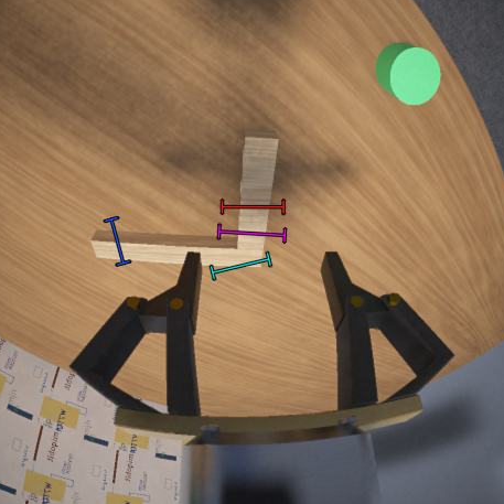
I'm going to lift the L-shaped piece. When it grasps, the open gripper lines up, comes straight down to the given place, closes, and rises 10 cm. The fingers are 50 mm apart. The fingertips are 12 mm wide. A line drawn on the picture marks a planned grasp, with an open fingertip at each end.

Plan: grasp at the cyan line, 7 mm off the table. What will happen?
It slips out as the fingers close.
